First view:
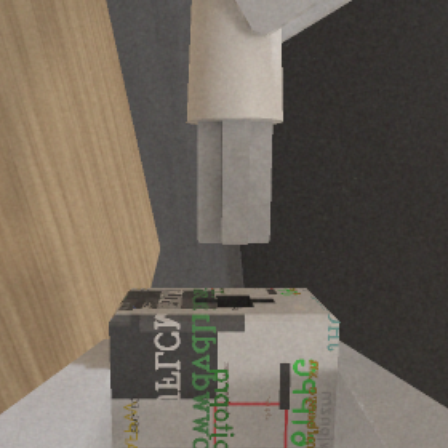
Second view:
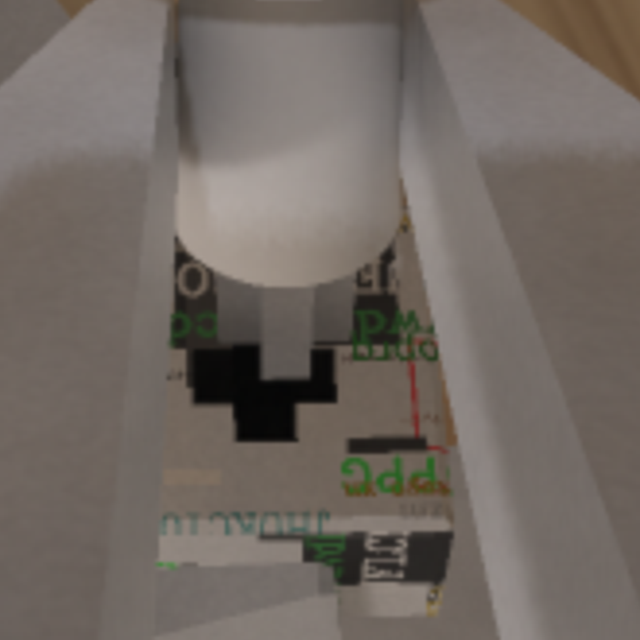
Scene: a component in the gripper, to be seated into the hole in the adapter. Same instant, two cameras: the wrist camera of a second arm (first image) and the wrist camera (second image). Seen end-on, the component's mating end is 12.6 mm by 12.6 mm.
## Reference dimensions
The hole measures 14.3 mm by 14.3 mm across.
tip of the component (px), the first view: (233, 242)
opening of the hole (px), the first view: (234, 300)
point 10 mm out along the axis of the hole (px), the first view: (234, 244)
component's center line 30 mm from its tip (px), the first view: (235, 60)
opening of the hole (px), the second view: (264, 376)
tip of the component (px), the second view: (283, 323)
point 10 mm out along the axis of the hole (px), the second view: (264, 326)
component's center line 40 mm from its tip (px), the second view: (289, 67)
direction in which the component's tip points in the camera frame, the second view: [0.00, 0.61, 0.80]
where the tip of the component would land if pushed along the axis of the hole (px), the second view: (283, 374)
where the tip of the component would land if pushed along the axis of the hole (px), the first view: (232, 299)
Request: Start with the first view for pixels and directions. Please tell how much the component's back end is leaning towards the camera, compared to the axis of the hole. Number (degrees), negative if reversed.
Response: 0
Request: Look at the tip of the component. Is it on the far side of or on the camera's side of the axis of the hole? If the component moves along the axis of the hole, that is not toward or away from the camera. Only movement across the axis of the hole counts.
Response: far side
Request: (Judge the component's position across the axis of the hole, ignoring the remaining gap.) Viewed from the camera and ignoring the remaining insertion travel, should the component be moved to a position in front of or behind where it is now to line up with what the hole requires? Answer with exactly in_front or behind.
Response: in_front
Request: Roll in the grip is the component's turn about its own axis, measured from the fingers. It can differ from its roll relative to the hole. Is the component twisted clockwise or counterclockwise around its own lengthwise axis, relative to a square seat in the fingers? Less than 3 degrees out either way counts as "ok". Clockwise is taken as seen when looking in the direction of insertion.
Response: ok
